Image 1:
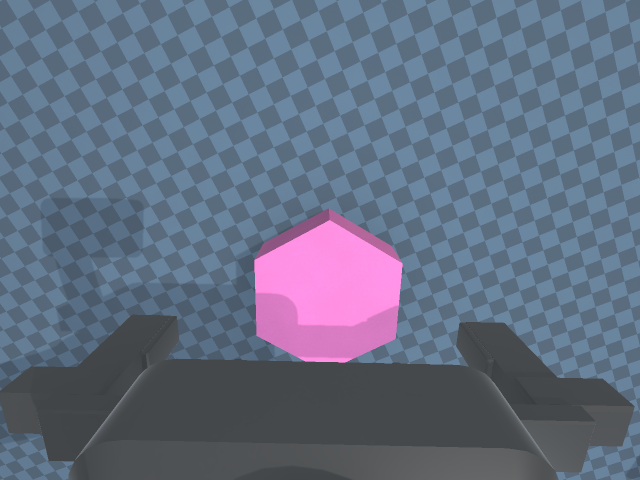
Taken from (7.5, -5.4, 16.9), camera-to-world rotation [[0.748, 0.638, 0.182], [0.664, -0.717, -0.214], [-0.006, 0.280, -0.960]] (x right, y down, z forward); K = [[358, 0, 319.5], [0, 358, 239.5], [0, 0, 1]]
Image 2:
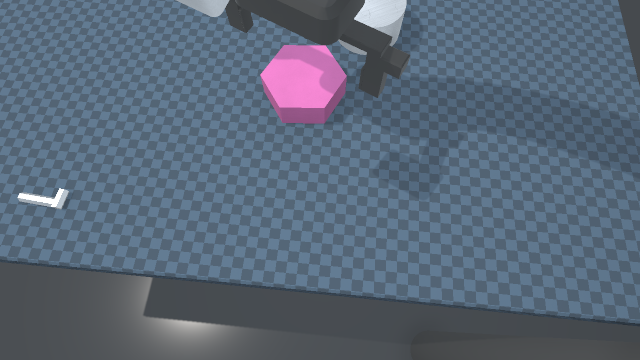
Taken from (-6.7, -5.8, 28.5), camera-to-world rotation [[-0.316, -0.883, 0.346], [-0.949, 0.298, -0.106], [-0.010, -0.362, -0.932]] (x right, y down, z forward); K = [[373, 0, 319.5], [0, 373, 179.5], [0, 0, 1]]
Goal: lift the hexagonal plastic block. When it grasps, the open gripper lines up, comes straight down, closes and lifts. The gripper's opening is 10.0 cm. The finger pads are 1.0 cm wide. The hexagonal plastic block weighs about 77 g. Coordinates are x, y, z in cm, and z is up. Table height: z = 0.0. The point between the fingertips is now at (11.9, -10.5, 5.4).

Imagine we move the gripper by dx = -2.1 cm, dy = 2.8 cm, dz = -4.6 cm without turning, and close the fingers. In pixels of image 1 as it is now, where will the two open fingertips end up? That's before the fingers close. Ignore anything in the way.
(214, 207) and (434, 212)

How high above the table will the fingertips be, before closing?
0.8 cm

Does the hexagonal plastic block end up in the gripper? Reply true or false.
false

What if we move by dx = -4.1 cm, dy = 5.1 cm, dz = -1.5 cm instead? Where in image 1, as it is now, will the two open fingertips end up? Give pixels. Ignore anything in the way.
(183, 138) and (470, 144)

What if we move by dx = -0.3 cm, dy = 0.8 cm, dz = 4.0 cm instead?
(124, 381) and (530, 390)

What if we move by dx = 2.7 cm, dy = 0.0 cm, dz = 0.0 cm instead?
(237, 370) and (505, 376)

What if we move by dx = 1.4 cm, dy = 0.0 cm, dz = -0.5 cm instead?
(213, 343) and (477, 349)

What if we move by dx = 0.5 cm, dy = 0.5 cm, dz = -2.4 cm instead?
(217, 296) and (453, 301)

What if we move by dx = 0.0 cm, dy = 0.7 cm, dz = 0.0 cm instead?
(190, 314) and (472, 320)
